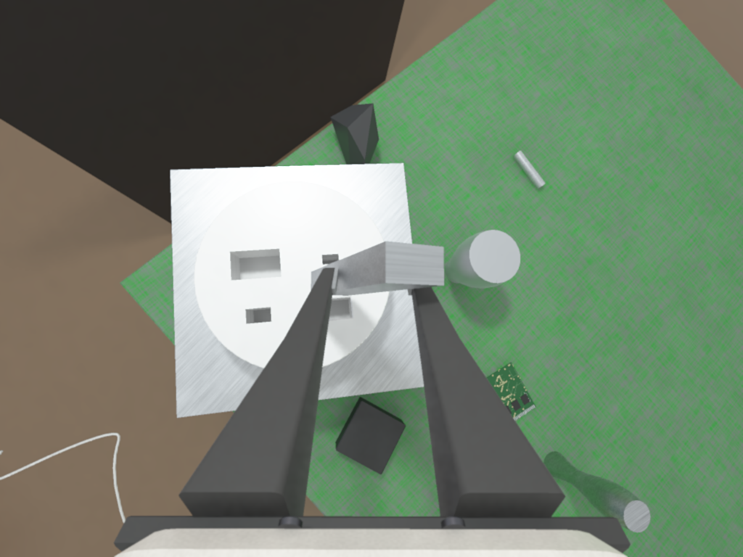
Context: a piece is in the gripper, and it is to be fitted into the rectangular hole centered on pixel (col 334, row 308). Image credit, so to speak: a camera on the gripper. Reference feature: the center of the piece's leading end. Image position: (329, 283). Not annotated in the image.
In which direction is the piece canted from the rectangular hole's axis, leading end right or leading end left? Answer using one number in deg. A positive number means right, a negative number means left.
-17
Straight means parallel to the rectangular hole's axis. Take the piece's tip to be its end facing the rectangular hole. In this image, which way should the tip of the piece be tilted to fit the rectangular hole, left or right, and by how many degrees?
Right, 17 degrees
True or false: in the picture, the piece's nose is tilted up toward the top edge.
True
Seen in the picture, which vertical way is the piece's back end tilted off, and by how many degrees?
Down, 2°
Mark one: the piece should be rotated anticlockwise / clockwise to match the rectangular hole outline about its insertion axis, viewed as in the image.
anticlockwise
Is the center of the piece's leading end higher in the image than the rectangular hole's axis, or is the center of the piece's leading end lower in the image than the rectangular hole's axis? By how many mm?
16.1 mm higher
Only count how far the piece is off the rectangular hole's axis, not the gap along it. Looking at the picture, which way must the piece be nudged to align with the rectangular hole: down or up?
Down
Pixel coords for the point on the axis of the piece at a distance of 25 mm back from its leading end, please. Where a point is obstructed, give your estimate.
(341, 281)
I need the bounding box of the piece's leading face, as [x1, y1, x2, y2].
[310, 271, 347, 295]
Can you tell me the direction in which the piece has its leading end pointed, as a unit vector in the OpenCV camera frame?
[-0.42, 0.08, 0.91]
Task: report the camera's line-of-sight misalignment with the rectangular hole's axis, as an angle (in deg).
2
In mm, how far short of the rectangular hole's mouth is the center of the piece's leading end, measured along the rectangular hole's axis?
Can't tell exactly when looking along the axis: probably 28 to 56 mm. A side view would help.
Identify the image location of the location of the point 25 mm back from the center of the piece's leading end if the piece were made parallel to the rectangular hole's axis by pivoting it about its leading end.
(329, 279)
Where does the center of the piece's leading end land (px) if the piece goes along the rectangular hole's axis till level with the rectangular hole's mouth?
(329, 288)
